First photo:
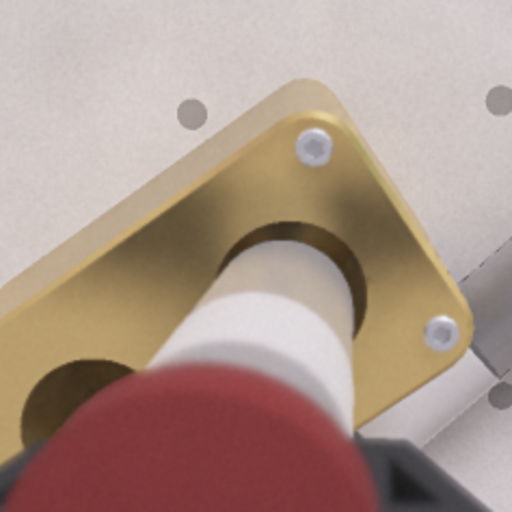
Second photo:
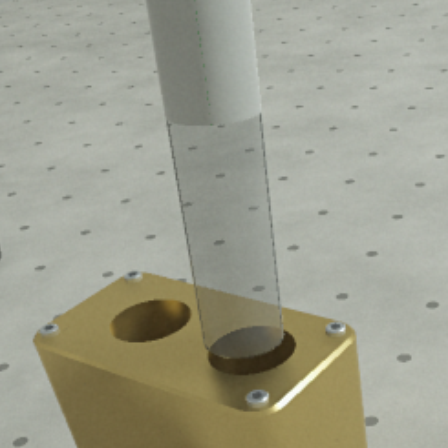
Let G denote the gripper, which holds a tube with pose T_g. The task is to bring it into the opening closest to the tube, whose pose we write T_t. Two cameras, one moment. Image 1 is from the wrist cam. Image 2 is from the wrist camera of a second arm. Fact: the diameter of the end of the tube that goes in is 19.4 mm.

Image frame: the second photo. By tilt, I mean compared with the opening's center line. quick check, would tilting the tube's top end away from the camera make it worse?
yes
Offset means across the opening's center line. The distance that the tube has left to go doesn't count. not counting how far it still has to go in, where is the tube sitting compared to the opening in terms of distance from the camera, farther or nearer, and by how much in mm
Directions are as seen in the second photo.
farther, 1 mm
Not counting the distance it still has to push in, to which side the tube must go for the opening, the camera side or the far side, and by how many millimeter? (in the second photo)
To the camera side, 1 mm.
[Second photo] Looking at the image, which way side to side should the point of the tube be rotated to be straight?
Right
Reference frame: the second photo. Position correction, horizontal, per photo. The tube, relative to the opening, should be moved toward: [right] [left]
Right
